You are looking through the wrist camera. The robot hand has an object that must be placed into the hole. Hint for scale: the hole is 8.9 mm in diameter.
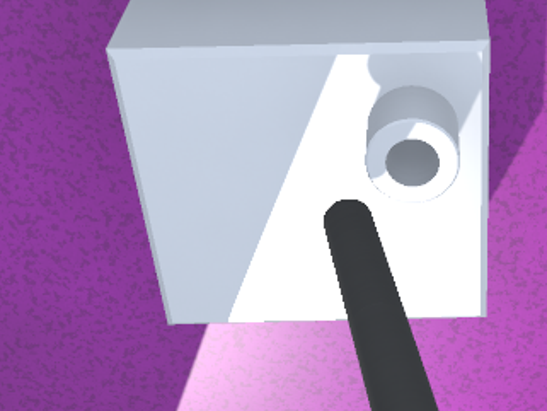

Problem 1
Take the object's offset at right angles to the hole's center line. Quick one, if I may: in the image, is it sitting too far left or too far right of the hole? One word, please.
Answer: left
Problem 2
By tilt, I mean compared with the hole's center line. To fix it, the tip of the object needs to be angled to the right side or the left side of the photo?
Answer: It needs to be angled to the right side.
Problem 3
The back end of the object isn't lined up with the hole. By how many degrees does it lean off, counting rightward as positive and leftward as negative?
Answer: +10°
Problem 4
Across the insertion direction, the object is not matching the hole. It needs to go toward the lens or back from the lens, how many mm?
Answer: Toward the lens, 6.7 mm.
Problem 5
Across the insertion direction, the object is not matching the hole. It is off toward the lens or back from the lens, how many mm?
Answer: Back from the lens, 6.7 mm.
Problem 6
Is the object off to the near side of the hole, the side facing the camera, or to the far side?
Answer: far
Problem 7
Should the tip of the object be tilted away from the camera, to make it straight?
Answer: No
